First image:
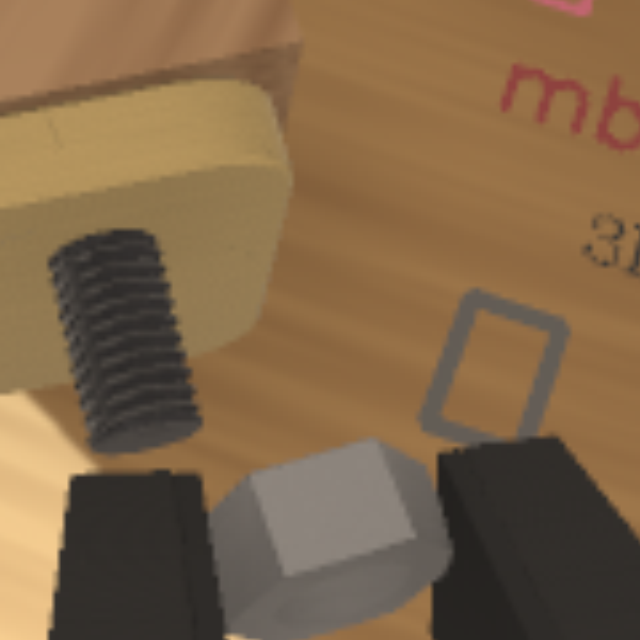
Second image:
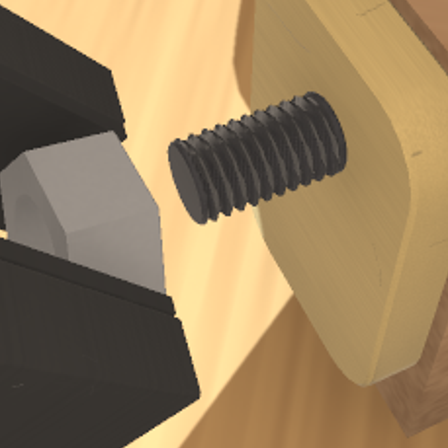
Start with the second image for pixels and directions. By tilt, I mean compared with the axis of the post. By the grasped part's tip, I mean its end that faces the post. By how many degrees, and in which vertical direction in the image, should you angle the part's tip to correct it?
4.7° up

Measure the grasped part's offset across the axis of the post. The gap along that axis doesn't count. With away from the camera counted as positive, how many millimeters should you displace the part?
17.9 mm

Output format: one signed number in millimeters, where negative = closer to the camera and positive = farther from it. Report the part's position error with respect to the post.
-17.9

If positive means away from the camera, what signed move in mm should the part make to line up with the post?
+17.9 mm

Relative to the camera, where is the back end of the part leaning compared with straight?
Toward the camera

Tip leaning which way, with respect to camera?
Away from the camera.

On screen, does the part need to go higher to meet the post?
Yes

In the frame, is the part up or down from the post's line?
It's down from the line in the frame.

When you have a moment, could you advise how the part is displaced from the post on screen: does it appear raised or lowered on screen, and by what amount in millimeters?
Lowered, 2.0 mm
